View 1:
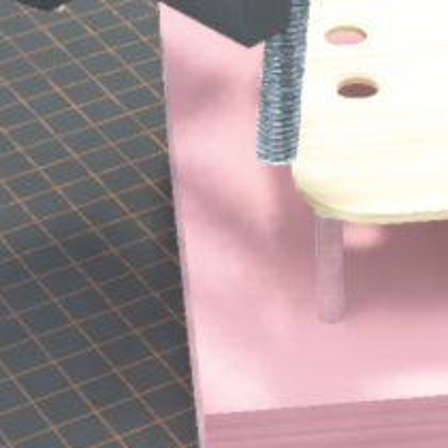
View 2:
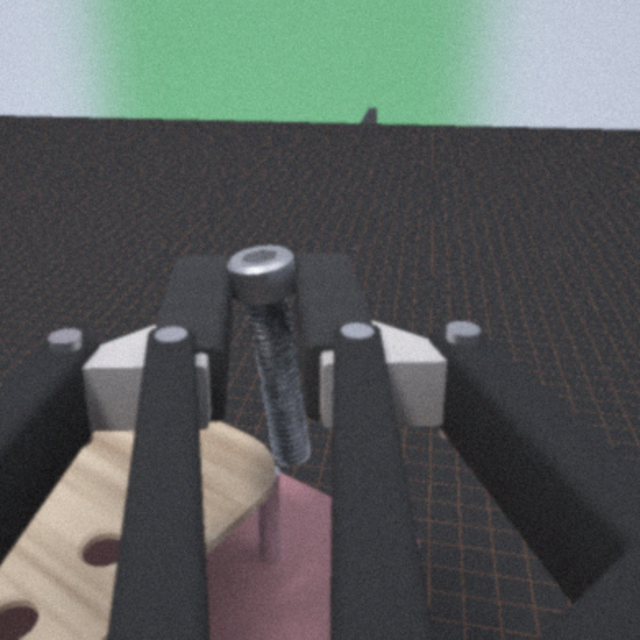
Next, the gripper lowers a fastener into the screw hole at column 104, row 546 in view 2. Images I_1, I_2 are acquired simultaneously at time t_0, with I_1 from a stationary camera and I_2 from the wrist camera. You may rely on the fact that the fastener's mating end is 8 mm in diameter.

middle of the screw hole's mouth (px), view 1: (357, 85)
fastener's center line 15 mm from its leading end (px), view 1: (282, 80)
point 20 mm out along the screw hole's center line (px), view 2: (94, 458)
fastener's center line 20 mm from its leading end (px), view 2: (278, 370)
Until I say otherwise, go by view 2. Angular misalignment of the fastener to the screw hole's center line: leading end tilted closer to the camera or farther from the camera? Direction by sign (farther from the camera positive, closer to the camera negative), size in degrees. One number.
-1
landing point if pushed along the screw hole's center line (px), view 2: (292, 487)
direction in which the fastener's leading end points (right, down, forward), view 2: [0.15, 0.93, 0.33]
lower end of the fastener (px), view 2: (292, 455)
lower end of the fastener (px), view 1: (276, 155)
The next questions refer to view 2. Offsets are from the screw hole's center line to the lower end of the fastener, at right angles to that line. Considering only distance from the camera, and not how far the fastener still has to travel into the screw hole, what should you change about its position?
Move it closer to the camera
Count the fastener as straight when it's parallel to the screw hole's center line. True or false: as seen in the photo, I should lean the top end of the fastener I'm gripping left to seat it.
False
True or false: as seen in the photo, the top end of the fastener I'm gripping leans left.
True
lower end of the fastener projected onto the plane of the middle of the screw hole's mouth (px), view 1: (277, 193)
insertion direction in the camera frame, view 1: [0.03, 0.78, 0.63]
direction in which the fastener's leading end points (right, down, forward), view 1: [-0.07, 0.83, 0.55]
